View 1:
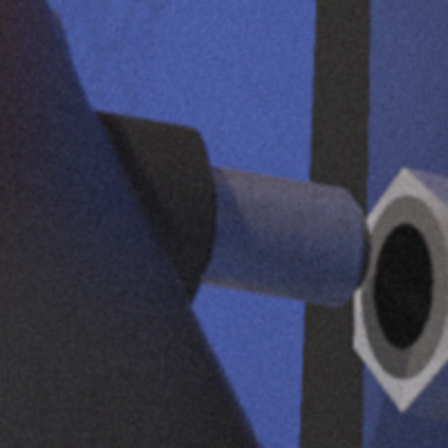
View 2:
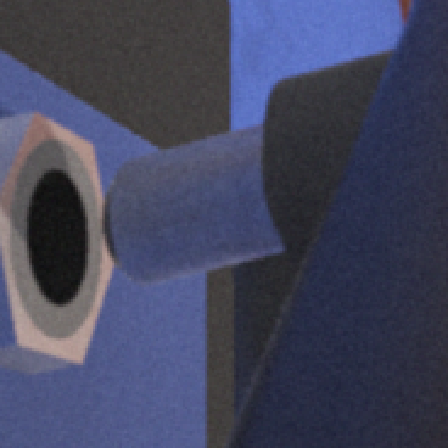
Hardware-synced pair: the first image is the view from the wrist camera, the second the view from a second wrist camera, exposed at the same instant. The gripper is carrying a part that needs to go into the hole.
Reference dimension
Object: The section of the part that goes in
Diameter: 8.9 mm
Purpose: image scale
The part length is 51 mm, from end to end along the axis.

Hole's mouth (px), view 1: (403, 285)
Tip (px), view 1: (353, 249)
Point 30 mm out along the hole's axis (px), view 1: (33, 205)
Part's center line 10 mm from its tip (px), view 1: (230, 228)
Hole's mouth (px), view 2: (58, 236)
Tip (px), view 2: (122, 226)
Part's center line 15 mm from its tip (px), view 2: (315, 174)
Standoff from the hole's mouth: 4.0 mm
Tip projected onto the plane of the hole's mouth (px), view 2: (71, 237)
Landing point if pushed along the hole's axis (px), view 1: (401, 259)
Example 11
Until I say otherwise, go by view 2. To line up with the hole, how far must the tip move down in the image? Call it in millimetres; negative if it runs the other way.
-0.2
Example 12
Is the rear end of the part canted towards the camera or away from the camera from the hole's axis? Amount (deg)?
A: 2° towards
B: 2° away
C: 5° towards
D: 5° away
A
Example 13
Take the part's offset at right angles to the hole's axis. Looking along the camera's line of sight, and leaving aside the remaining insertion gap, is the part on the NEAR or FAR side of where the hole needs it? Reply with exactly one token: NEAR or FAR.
FAR
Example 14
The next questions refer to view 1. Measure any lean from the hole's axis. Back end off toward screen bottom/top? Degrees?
Toward screen bottom, 2°
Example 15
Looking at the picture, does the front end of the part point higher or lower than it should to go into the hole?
higher
